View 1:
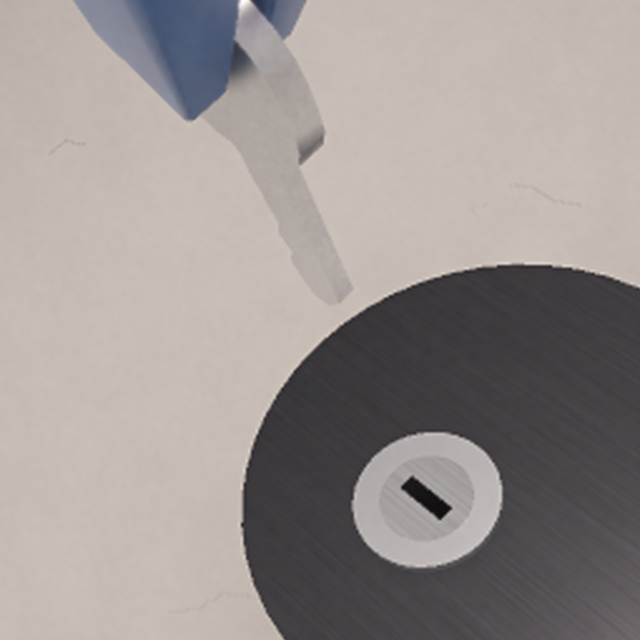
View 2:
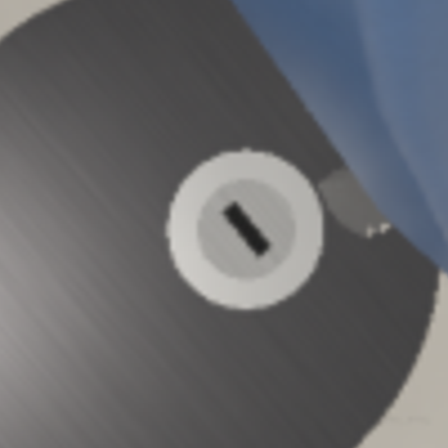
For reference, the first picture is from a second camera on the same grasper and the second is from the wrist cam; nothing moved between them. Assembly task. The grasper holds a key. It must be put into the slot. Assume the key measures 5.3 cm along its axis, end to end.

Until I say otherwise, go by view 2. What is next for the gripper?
It's lined up and straight, so push it straight in.
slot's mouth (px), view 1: (426, 497)
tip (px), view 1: (329, 293)
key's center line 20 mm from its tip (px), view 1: (280, 190)
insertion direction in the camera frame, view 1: [0.34, 0.56, 0.76]
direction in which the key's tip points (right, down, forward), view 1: [0.34, 0.56, 0.76]
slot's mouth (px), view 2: (246, 229)
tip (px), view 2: (343, 209)
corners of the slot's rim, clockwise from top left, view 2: (220, 212), (234, 200), (273, 246), (258, 258)
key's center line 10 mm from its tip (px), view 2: (367, 204)
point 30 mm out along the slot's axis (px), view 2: (294, 219)
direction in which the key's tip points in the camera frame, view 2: [-0.34, -0.14, 0.93]
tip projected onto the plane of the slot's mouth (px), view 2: (246, 229)
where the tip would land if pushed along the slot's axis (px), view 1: (426, 497)
